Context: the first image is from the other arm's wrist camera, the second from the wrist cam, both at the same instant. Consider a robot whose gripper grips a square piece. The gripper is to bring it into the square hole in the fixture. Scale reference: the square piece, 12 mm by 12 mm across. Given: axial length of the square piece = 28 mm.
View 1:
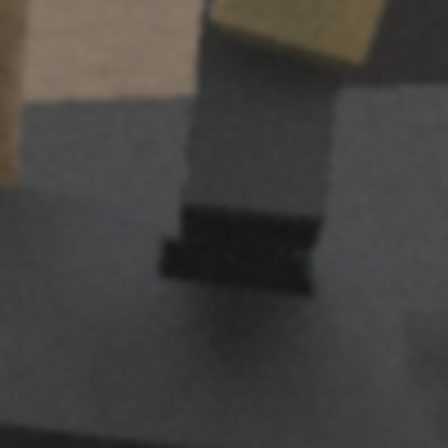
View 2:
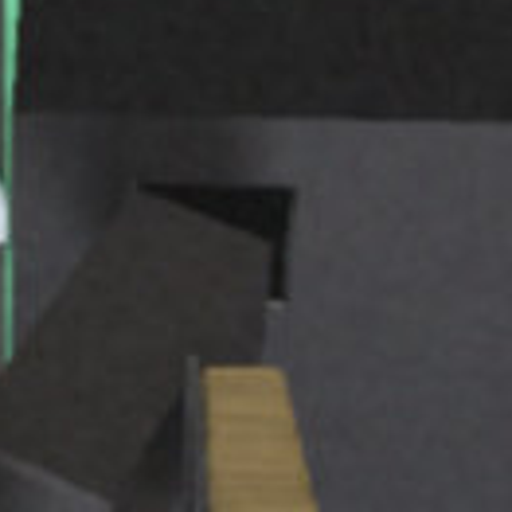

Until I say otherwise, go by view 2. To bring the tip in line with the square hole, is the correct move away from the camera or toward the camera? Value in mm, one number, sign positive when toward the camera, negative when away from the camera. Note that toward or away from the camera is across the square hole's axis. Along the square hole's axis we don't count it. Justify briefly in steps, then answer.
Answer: View 2: tip at (202, 265), square hole at (211, 247)
View 1: tip at (249, 232), square hole at (236, 265)
Let g be the gap along the axis, d the offset away from view 2's camera, and s the offset to the right in view 2
s ≈ -0.8 mm
In view 2 it looks 1.3 mm out along the axis: 0.7 g + 0.71 d = 1.3
In view 1 it looks 2.9 mm out along the axis: 0.96 g - 0.03 d - 0.27 s = 2.9
Solving: g = 2.8 mm, d = -0.9 mm
Answer: -0.9
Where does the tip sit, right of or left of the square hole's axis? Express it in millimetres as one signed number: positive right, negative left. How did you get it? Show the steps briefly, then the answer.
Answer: Tip at (202, 265), square hole at (211, 247)
Gap along the axis ≈ 2.8 mm
Pushed straight in, it lands at (200, 239)
Its miss has a component of 10.3 px left
Scale that way ≈ 12.34 px/mm
Offset = 10.3 / 12.34 = 0.8 mm
Answer: -0.8
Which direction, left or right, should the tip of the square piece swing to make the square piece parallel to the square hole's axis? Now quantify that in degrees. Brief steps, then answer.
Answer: Tip at (202, 265)
20 mm back along its center line: (81, 450)
If it were straight, that would be at (213, 477)
The difference has a component of 131.7 px left
At about 13.99 px/mm, that's 131.7 / 13.99 = 9.4 mm
Its back end leans asin(9.4 / 20) = 28° that way, so its tip points right
Answer: Left, 28 degrees
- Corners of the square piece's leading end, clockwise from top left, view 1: (188, 211), (317, 225), (309, 252), (184, 239)
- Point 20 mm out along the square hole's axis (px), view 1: (266, 36)
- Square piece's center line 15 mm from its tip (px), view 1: (266, 61)
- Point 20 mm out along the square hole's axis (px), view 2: (224, 452)
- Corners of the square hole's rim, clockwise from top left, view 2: (137, 187), (292, 191), (282, 305), (133, 301)
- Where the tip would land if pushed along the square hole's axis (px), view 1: (245, 264)
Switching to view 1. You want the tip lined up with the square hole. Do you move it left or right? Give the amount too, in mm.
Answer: Left, 0.8 mm
